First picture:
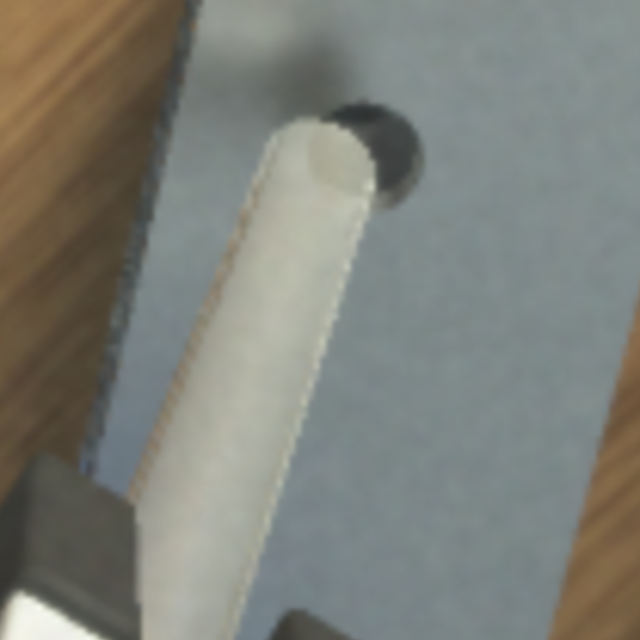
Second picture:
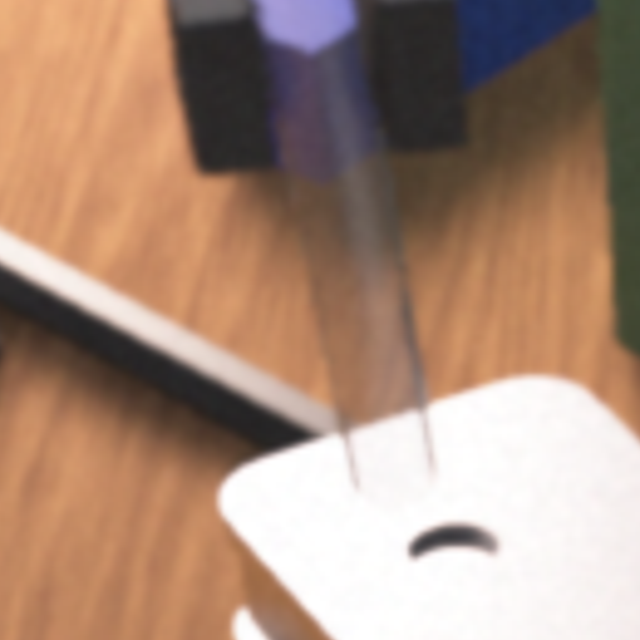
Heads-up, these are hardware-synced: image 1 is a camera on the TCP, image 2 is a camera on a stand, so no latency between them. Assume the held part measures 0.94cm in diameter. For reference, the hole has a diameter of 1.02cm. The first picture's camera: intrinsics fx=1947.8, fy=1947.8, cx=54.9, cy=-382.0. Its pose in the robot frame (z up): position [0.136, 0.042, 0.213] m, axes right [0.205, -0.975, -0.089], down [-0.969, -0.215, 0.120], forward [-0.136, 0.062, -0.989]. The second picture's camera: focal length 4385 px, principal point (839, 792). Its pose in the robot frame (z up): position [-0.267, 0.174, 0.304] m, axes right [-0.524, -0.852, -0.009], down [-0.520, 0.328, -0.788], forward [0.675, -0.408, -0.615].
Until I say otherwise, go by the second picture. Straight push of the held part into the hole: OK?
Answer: No. Tilt the held part's rear end 3° to the right and 20° away from the viewer, pivoting on its tip. Move the held part 5.3 mm to the right. Then push it straight in.
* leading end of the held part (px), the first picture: (320, 167)
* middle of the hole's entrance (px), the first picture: (365, 158)
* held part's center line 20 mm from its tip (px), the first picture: (262, 329)
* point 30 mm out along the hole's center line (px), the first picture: (393, 320)
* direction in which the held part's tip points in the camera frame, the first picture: [0.33, -0.36, 0.87]
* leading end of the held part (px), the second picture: (394, 474)
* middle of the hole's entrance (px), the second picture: (452, 547)
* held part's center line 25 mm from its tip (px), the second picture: (366, 324)
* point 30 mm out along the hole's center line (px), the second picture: (433, 298)
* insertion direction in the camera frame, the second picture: [0.01, 0.79, 0.62]
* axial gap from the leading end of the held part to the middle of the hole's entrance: 9.7 mm
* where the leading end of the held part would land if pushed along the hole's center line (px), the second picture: (400, 553)
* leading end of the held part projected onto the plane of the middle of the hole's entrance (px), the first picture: (315, 124)
